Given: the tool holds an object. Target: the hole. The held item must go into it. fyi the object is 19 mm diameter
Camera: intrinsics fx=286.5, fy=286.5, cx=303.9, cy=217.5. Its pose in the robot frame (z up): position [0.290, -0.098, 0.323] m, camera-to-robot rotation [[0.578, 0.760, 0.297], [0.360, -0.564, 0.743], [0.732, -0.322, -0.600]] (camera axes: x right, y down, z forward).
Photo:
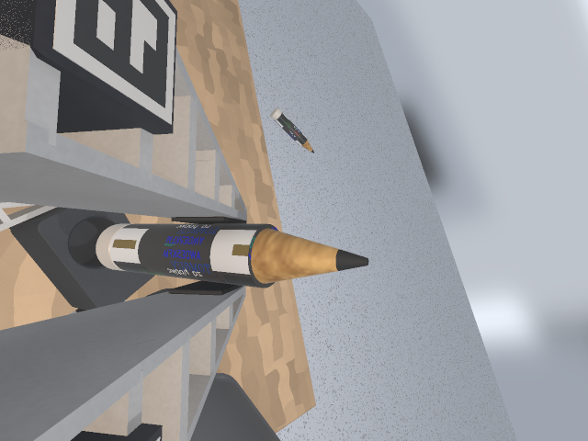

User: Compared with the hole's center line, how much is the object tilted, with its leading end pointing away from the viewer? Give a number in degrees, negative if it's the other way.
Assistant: -0.5

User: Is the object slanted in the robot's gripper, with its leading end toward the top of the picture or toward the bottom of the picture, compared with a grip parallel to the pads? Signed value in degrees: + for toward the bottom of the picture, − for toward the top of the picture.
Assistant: -1.4

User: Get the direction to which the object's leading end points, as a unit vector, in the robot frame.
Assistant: [-0.38, 0.01, -0.93]

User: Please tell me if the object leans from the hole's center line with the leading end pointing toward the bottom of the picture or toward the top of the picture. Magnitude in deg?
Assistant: Up, 1.4°

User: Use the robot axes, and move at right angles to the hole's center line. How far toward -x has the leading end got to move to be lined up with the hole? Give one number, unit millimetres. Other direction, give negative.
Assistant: -2

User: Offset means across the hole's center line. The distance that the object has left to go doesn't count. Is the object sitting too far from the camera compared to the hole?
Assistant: No

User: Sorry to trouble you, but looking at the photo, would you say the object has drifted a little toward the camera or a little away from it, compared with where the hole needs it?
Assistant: toward

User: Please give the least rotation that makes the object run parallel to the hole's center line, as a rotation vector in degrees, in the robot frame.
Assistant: [0, -1, 0]

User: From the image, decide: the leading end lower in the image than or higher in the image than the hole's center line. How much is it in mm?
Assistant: Lower, 2 mm

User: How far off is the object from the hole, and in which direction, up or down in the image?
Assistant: 2 mm down

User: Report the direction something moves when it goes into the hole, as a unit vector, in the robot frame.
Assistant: [-0.35, 0.00, -0.94]

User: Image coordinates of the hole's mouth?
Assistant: (99, 242)

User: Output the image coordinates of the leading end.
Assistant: (119, 246)

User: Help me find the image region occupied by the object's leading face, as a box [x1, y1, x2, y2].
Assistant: [97, 226, 139, 267]

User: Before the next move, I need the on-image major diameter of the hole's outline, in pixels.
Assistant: 55 px

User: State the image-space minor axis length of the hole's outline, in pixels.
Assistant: 49 px

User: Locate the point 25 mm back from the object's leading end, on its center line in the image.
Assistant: (159, 249)

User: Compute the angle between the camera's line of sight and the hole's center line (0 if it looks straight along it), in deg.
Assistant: 27.3°

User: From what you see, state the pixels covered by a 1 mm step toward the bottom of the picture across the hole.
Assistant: 2.1

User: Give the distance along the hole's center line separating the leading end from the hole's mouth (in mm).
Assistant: 24 mm

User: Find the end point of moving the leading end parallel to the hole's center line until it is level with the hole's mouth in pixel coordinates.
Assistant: (87, 246)

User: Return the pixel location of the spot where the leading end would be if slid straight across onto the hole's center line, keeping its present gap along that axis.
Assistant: (131, 242)

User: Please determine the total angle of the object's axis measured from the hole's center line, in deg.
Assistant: 1.5°

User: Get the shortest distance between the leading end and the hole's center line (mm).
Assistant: 5 mm
